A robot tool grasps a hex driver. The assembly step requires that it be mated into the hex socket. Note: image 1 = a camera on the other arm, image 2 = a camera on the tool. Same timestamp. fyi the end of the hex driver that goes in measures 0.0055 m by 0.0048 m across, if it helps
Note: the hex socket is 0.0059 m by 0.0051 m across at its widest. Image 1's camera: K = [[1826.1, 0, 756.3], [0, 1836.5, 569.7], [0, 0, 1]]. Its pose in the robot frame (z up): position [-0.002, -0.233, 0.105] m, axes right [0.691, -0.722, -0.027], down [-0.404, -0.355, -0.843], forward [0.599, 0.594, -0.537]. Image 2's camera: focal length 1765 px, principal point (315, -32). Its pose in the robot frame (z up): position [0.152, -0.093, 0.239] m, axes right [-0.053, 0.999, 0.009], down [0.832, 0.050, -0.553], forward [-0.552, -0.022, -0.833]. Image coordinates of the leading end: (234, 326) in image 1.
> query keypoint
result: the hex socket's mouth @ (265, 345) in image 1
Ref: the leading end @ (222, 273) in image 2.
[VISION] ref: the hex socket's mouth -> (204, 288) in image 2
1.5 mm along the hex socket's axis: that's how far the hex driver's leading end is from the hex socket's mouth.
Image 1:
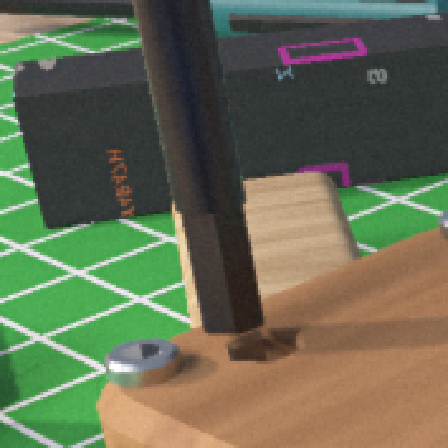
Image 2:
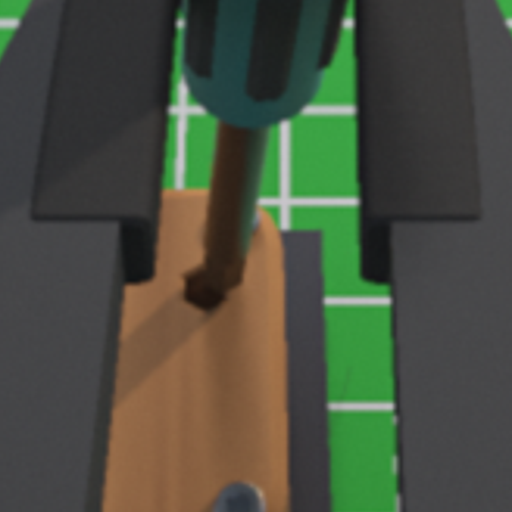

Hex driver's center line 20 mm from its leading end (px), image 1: (186, 75)
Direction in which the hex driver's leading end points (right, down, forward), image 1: [0.05, 0.89, 0.45]
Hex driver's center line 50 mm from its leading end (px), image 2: (248, 90)
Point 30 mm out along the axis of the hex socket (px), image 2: (192, 175)
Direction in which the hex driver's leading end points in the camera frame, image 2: [-0.09, 0.50, 0.86]
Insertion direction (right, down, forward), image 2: [-0.01, 0.55, 0.83]
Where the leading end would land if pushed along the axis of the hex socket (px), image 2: (222, 278)
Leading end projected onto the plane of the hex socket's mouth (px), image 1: (237, 343)

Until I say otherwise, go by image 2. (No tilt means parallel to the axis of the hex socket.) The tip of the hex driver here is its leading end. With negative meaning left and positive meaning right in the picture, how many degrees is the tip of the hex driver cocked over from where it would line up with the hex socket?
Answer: -4°

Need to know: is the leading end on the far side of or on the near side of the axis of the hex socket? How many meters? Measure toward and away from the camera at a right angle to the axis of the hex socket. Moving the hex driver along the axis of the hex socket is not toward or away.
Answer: Far side, 0.0010 m

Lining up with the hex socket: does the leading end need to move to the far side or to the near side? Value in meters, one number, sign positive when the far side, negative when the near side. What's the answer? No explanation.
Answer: -0.0010

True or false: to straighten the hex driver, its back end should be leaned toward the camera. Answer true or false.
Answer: false

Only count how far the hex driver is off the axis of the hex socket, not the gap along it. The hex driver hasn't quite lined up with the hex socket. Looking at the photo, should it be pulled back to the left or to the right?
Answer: It should be pulled back to the left.

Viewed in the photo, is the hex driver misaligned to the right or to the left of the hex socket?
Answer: Right

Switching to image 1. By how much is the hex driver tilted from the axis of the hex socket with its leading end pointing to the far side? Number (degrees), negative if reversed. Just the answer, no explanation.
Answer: -6

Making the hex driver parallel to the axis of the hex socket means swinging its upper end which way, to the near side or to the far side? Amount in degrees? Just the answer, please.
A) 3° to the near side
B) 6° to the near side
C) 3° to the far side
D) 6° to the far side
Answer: B
